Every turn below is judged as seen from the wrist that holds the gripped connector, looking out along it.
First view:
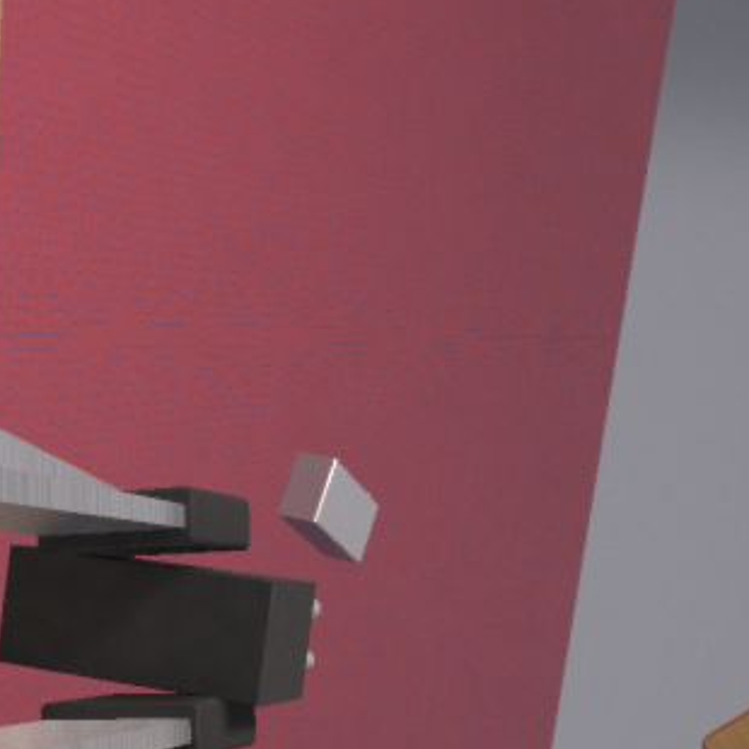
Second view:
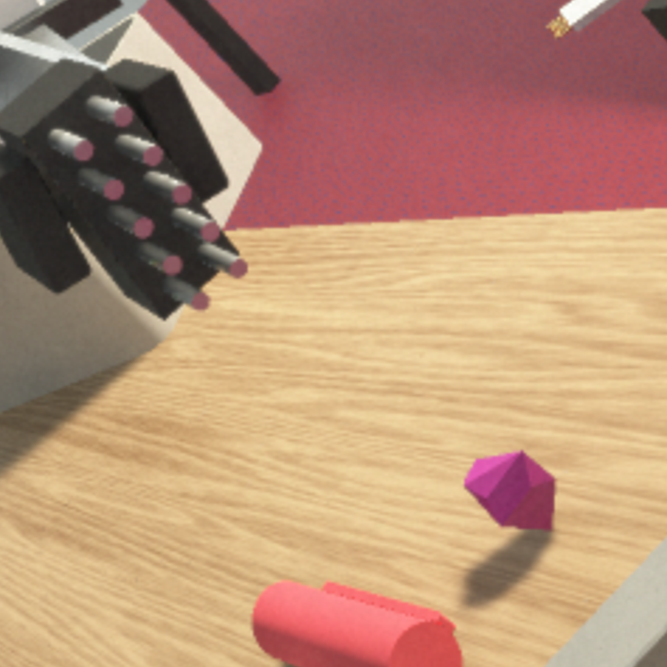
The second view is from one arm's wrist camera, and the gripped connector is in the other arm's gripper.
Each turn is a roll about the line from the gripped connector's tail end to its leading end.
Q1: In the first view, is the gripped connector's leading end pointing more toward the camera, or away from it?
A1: Away
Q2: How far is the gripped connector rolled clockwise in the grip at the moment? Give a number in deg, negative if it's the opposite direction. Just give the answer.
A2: 9.6
